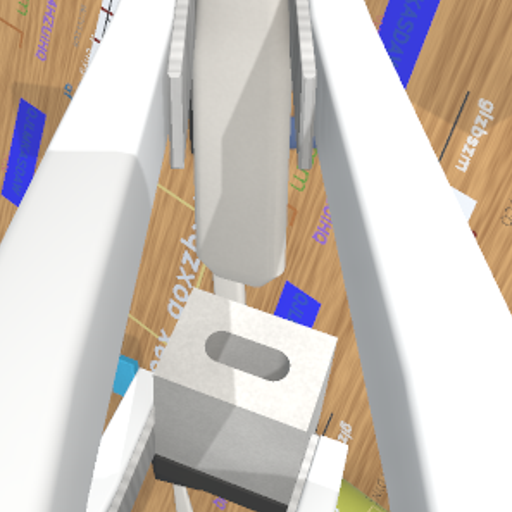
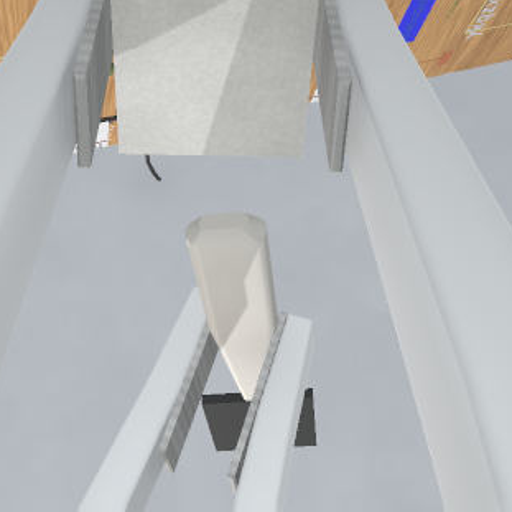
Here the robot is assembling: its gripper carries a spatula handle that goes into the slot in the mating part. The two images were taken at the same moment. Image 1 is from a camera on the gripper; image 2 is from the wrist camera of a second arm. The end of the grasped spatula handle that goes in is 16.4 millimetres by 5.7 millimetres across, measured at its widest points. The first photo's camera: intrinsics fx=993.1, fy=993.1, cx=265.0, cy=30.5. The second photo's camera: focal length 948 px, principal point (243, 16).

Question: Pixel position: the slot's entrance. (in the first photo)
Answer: (247, 355)
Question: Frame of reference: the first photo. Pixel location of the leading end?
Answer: (239, 275)
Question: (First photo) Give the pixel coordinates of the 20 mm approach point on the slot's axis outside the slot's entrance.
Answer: (252, 301)
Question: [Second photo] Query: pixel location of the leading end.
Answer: (223, 220)
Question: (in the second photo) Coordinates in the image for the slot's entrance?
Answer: (212, 114)
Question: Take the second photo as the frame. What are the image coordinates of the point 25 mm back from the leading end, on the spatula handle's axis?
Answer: (234, 279)
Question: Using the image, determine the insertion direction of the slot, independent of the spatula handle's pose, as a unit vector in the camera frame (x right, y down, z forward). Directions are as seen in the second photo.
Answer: [0.04, -0.81, -0.59]
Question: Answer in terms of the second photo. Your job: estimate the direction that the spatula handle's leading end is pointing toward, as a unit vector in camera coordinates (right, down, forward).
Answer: [-0.08, -0.66, -0.74]
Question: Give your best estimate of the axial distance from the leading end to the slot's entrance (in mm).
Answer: 27.4
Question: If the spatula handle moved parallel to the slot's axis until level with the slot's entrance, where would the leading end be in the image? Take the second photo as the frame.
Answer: (227, 116)
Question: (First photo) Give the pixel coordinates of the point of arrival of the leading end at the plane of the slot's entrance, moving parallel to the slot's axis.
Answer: (233, 351)
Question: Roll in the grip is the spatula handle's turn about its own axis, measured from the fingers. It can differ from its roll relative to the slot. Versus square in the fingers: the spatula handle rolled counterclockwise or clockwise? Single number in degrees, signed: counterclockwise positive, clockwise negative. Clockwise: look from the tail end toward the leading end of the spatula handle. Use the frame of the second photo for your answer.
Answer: -21
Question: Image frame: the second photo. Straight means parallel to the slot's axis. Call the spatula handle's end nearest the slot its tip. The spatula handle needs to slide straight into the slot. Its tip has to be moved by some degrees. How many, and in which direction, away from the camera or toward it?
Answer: 12 degrees, away from the camera.
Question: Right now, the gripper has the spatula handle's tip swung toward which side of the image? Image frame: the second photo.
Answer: Left
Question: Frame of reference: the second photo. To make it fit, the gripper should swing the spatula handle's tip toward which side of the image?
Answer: Right
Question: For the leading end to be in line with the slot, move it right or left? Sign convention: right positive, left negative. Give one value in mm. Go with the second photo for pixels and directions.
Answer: -2.8
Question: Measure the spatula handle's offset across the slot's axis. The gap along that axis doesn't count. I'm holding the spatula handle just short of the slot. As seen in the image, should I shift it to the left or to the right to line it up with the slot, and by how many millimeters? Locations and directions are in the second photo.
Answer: To the left, 2.8 mm
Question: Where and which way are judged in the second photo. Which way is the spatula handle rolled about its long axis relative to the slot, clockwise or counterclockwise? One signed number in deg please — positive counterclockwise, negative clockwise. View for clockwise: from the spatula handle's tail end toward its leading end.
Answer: -1
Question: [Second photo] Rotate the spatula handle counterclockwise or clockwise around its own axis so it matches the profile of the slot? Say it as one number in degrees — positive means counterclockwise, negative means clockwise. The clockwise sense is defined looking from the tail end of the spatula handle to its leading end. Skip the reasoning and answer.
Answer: 1
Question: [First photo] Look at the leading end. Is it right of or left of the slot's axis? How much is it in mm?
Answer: 2.8 mm left
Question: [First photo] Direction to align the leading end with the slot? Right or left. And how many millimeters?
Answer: 2.8 mm right
